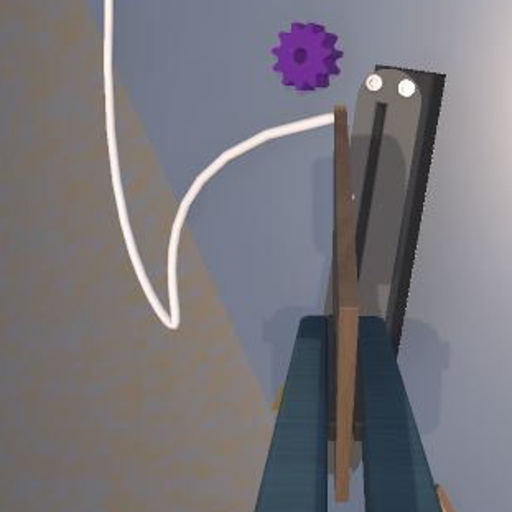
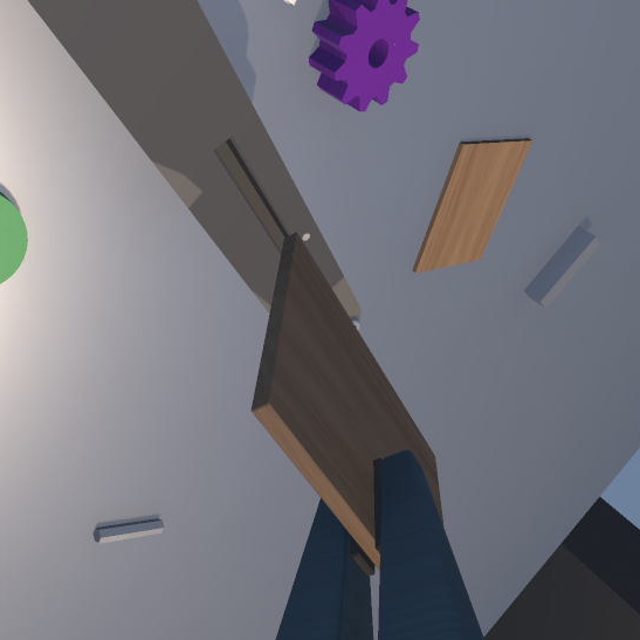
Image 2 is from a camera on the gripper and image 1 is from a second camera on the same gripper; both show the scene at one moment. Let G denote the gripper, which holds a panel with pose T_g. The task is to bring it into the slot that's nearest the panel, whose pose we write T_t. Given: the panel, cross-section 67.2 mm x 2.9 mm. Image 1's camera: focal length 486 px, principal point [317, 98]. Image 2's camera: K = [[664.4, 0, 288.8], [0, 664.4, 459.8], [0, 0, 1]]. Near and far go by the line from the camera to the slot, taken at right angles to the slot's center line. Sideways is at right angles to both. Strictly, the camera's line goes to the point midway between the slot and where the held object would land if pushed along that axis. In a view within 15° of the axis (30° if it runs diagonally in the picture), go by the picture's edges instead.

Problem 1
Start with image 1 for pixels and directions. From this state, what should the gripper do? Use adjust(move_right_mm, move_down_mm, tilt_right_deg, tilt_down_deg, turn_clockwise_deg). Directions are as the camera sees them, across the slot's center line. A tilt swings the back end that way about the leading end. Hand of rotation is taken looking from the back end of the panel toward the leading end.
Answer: adjust(-0.3, 6.2, -15, -29, 4)
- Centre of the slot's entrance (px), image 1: [365, 199]
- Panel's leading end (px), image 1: [338, 207]
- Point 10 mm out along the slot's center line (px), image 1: [359, 207]
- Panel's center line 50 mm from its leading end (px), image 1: [343, 397]
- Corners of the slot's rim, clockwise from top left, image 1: [376, 102], [386, 104], [355, 294], [346, 291]
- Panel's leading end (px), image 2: [368, 360]
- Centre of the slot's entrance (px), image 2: [288, 248]
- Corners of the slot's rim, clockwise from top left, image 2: [216, 150], [230, 139], [337, 316], [327, 323]
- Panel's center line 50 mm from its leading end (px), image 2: [371, 527]
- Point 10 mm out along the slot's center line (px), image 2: [306, 274]
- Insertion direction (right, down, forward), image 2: [-0.43, -0.77, 0.48]
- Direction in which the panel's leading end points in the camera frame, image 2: [0.08, -0.68, 0.73]
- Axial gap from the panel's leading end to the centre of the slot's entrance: 35.3 mm
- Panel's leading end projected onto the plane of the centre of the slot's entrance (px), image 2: [299, 262]
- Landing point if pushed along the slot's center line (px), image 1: [366, 181]

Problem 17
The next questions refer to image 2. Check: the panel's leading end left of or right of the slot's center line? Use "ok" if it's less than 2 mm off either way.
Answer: ok
